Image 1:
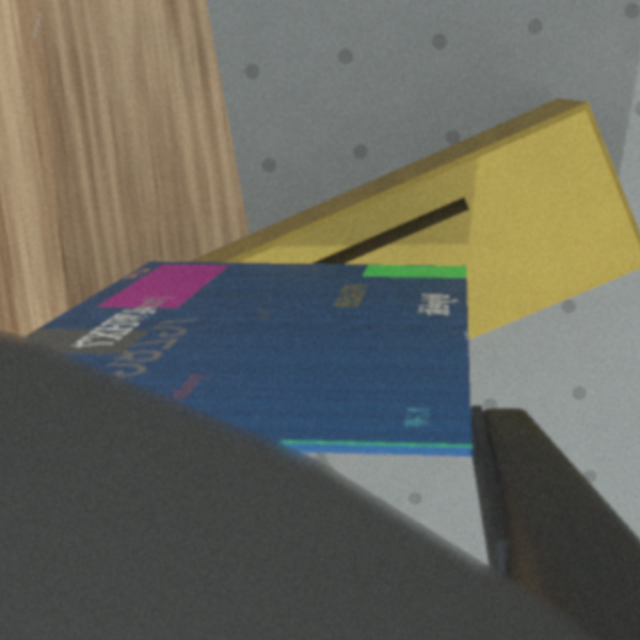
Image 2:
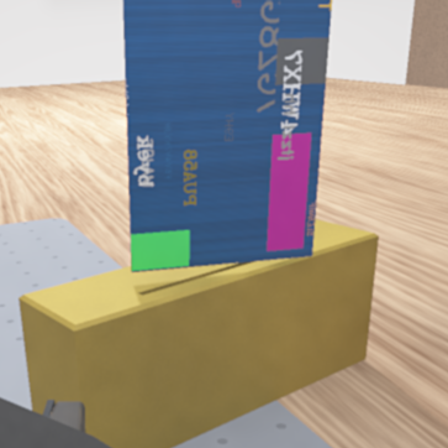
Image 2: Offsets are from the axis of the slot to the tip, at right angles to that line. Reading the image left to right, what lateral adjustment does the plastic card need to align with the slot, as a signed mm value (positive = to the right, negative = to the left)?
-1.7 mm

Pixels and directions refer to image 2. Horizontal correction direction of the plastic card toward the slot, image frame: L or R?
L
